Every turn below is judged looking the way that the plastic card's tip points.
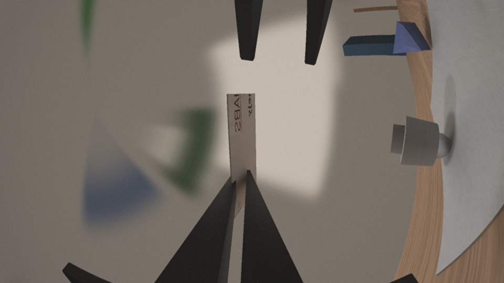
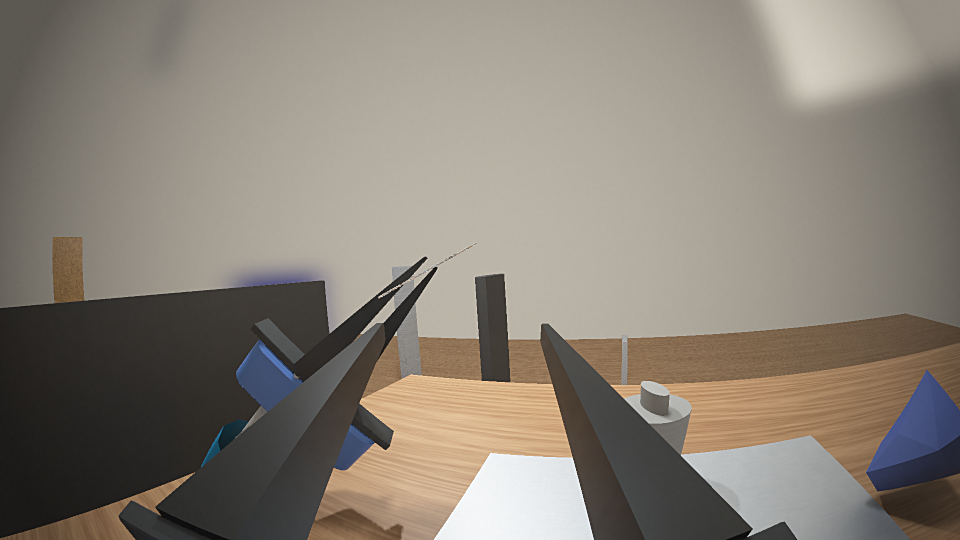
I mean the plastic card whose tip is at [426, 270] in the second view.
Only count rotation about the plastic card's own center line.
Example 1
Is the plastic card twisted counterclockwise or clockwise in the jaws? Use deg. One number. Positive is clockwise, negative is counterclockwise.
-18
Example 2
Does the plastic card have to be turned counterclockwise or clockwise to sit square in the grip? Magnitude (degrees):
18 deg clockwise
